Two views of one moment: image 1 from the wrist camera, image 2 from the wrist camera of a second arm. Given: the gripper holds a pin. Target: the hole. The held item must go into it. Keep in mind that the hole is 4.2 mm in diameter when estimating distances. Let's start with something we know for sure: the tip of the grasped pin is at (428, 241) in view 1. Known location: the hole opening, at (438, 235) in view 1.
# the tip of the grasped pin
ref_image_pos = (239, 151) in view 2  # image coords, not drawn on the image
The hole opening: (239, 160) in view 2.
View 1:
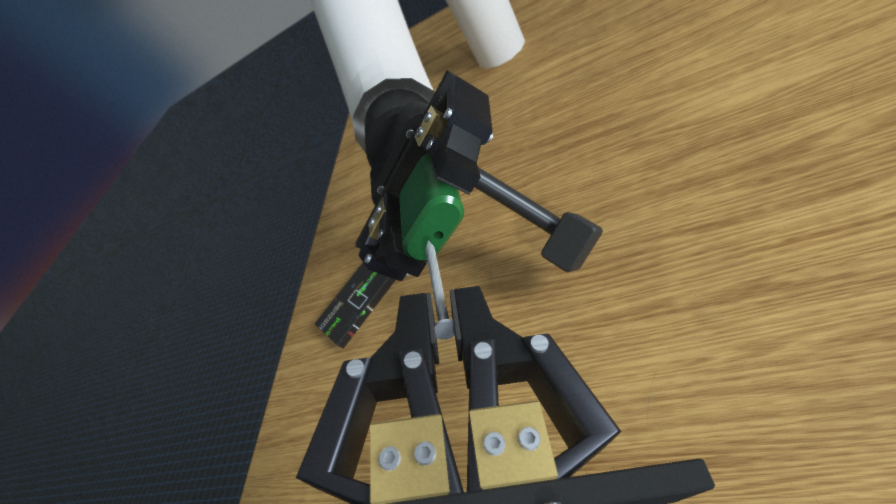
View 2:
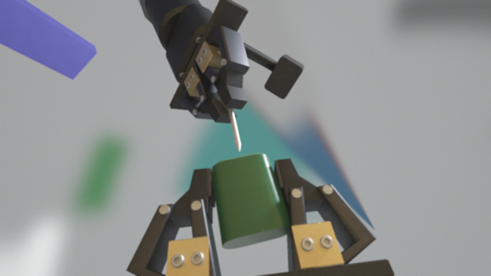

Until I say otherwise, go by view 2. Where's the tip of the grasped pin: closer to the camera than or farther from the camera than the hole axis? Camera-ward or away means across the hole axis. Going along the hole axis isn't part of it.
farther
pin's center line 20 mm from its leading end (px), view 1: (434, 273)
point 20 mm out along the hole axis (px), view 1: (444, 265)
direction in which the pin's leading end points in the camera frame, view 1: [-0.14, -0.58, 0.80]
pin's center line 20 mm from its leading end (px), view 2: (234, 127)
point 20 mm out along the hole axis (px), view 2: (232, 134)
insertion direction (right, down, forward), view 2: [0.22, 0.76, -0.62]
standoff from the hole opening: 11.1 mm
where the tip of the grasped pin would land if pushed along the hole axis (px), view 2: (243, 165)
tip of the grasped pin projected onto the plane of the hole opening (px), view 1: (426, 225)
